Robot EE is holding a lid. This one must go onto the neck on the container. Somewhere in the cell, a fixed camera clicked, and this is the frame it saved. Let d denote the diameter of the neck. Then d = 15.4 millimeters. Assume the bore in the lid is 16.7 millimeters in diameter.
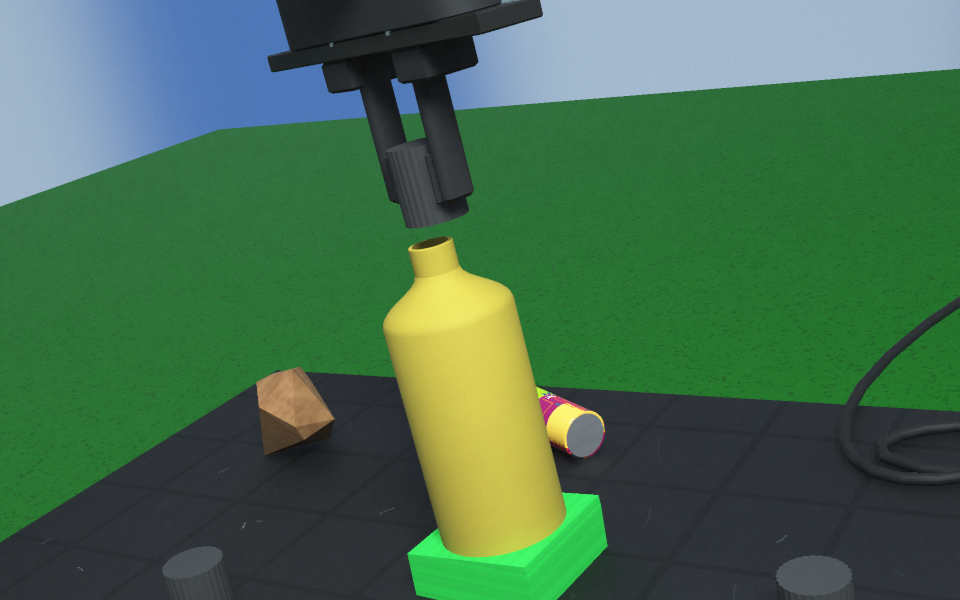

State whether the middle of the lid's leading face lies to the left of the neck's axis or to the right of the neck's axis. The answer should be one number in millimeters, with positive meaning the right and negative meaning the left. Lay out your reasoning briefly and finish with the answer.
Leading end at (437, 218), neck at (430, 243)
Gap along the axis ≈ 7.5 mm
Pushed straight on, it lands at (443, 239)
Its miss has a component of 13.6 px to the right
Scale that way ≈ 3.0 px/mm
Offset = 13.6 / 3.0 = 4.5 mm
Answer: 4.5
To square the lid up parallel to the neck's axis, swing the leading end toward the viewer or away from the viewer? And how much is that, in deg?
1 degree away
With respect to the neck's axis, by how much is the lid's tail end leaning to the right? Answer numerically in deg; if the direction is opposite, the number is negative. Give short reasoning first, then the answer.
Leading end at (437, 218)
20 mm back along its center line: (422, 160)
If it were straight, that would be at (422, 160)
The difference has a component of 0.4 px to the left
At about 3.05 px/mm, that's 0.4 / 3.05 = 0.1 mm
Its tail end leans asin(0.1 / 20) = 0° that way
Answer: 0
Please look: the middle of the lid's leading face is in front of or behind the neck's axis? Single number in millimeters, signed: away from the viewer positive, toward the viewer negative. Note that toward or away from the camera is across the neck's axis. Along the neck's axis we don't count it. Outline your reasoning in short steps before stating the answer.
Leading end at (437, 218), neck at (430, 243)
Gap along the axis ≈ 7.5 mm
Pushed straight on, it lands at (443, 239)
Its miss has a component of 0.2 px away from the viewer
Scale that way ≈ 0.61 px/mm
Offset = 0.2 / 0.61 = 0.3 mm
Answer: 0.3
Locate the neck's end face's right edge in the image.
(452, 237)
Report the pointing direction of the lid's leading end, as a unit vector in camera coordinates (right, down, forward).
[0.25, 0.94, 0.25]
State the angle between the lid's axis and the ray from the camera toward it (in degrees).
80
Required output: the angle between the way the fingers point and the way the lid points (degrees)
1
